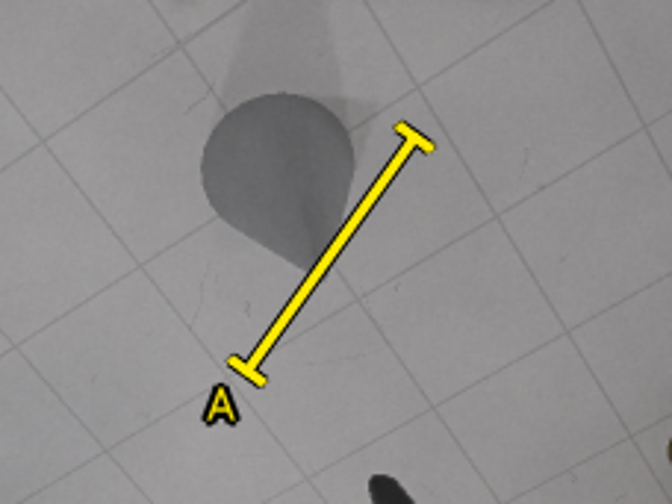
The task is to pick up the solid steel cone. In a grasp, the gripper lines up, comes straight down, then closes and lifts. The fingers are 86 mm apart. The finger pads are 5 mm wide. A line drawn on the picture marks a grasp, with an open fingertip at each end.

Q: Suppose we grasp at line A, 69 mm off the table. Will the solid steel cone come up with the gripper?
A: No
